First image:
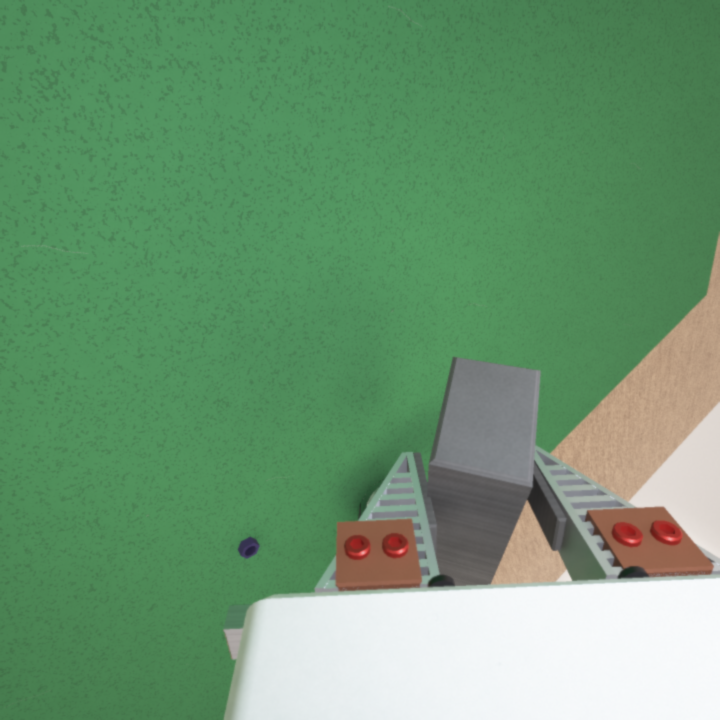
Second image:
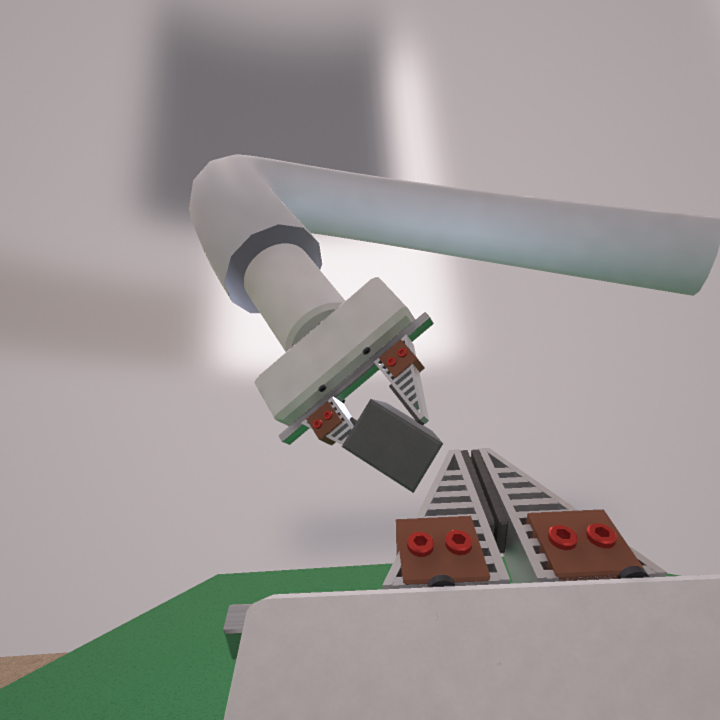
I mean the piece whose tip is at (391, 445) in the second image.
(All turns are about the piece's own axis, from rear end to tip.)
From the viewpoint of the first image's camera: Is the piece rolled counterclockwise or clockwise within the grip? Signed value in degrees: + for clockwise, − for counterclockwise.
19.1

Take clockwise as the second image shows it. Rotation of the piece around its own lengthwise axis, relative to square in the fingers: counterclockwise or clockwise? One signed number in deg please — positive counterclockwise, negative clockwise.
19.1

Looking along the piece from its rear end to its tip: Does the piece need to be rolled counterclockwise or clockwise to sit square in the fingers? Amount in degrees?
Counterclockwise, 19.1 deg

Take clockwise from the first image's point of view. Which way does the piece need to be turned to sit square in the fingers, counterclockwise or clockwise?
Counterclockwise
